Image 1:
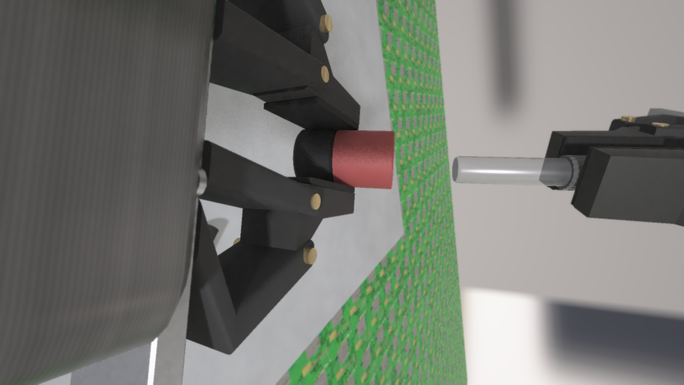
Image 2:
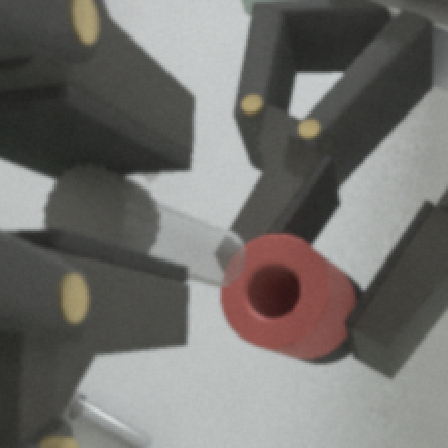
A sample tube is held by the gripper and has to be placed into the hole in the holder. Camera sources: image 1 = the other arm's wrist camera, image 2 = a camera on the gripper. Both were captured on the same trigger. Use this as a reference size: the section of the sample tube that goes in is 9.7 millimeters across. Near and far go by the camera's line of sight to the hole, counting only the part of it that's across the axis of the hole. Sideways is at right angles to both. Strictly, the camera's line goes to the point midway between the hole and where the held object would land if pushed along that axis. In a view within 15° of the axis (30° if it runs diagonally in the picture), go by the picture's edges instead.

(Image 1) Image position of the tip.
[455, 169]
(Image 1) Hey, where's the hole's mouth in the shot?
[393, 160]
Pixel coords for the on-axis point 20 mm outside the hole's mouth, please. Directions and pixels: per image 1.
[448, 162]
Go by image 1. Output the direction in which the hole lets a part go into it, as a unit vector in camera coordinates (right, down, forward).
[-0.98, -0.05, 0.18]
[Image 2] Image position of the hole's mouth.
[272, 290]
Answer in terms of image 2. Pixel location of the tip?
[221, 258]
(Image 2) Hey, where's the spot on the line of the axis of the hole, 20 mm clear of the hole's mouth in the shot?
[236, 272]
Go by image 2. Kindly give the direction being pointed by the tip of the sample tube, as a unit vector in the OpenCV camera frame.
[0.45, 0.07, 0.89]
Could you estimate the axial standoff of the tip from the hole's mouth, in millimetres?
22.4 mm
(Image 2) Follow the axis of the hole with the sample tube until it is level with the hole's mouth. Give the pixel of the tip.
[263, 281]
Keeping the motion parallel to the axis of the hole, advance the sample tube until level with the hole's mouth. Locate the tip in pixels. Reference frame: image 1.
[393, 167]
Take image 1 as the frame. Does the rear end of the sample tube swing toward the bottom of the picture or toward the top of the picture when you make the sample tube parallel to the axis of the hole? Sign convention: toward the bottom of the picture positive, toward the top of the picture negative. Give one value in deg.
1
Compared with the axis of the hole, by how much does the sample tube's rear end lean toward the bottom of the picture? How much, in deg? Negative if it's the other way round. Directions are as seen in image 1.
-1
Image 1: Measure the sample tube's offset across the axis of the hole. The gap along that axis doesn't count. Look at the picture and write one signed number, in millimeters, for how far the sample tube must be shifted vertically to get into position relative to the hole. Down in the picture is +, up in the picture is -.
-2.5 mm
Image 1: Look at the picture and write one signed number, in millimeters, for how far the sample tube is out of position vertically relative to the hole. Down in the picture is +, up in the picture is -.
+2.5 mm
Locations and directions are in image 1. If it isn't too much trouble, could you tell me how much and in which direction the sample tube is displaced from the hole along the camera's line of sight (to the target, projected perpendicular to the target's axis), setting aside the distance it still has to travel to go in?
1.2 mm toward the camera
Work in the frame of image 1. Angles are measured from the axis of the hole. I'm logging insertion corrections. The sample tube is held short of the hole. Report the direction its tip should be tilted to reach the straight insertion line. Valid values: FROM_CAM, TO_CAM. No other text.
FROM_CAM
